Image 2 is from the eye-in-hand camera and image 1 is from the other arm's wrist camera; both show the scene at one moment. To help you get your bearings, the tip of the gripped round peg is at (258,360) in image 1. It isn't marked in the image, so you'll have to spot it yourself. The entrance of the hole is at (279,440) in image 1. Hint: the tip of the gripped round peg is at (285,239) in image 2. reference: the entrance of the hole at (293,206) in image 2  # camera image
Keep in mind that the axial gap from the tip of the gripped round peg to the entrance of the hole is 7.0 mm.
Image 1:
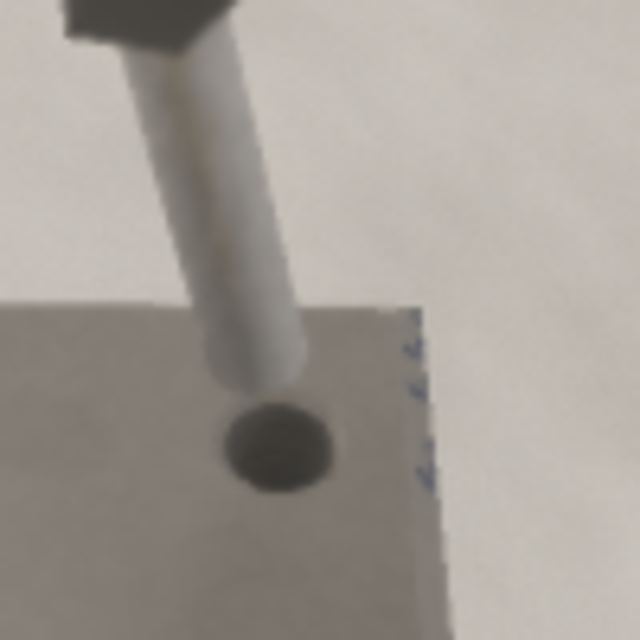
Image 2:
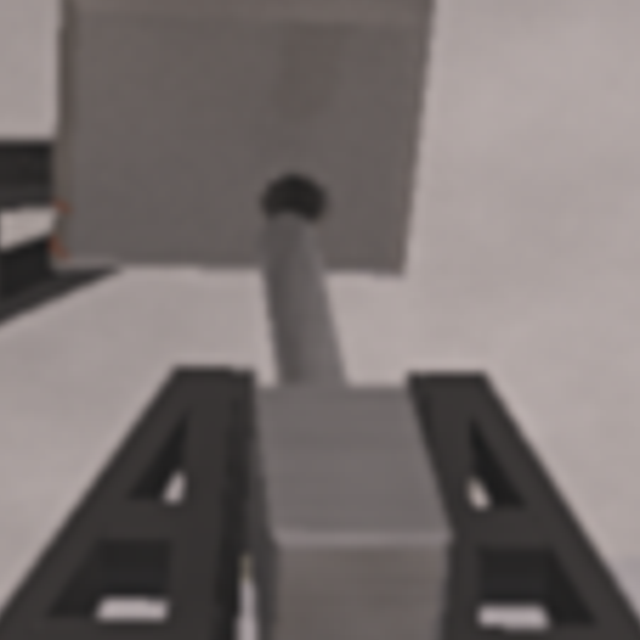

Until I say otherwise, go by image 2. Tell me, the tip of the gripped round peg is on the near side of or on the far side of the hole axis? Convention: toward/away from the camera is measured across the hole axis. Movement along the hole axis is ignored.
Near side
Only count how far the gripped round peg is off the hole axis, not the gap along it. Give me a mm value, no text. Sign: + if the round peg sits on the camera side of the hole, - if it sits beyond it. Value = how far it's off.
1.4
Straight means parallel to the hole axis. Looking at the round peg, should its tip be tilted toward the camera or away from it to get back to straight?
toward
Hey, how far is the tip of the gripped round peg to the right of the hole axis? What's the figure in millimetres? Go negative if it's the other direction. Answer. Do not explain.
-0.7
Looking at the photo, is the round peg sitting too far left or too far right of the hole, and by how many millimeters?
Too far left, 0.7 mm
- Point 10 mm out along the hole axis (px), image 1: (290,301)
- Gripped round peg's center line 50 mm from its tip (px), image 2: (352,600)
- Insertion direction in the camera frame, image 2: [-0.08, -0.37, 0.92]
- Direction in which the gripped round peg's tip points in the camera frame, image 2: [-0.13, -0.18, 0.98]
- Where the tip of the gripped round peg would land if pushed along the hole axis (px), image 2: (283,191)
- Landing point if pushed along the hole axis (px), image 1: (252,455)
